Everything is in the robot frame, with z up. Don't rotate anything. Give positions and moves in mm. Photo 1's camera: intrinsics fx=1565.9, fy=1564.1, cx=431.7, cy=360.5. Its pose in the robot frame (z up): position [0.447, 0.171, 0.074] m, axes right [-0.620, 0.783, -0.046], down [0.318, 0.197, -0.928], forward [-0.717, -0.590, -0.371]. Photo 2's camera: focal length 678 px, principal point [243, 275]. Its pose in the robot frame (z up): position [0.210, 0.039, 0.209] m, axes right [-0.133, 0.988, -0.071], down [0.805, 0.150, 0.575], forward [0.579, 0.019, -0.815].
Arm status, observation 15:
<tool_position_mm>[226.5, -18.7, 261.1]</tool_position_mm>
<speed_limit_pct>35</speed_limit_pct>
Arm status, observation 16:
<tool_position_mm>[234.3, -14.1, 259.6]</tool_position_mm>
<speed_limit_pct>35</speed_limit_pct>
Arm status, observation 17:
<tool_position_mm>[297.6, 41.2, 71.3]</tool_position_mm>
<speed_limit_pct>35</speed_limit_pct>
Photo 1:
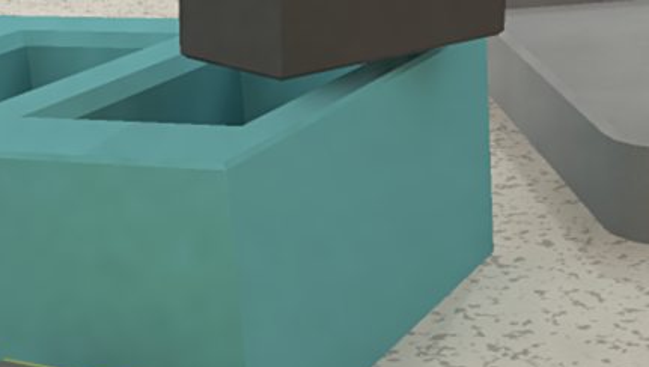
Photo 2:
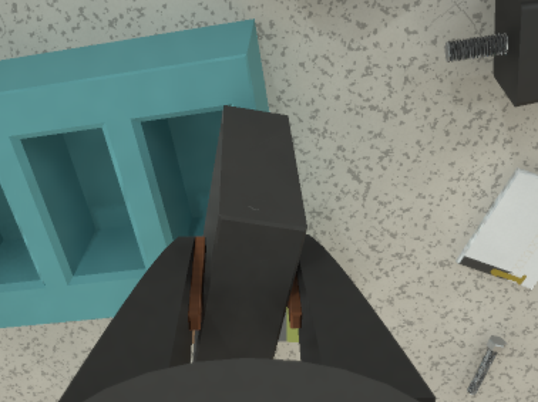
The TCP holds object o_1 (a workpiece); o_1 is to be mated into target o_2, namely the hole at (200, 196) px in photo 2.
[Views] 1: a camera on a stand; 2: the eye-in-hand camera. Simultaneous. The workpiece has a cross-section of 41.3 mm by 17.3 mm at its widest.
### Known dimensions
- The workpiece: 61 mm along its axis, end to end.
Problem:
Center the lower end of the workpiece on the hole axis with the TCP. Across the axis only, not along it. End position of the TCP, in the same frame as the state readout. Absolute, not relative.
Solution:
[306.9, 29.7, 71.3]
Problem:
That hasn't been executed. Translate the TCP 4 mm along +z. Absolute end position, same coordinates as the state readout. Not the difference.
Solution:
[297.6, 41.2, 75.3]
